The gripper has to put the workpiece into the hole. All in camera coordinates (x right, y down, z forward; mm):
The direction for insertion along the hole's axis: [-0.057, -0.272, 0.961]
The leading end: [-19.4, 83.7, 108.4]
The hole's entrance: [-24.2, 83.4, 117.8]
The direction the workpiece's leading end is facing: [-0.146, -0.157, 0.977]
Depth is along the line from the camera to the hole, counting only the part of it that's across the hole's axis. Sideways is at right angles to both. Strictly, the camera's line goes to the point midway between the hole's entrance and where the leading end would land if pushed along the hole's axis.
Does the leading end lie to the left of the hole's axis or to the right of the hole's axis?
right

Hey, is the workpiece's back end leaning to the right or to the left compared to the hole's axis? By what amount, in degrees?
right, 4.1°

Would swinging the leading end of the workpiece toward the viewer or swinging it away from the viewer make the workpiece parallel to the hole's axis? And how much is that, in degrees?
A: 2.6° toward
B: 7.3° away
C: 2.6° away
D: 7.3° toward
D

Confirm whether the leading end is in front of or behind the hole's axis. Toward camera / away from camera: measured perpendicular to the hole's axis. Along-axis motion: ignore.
in front
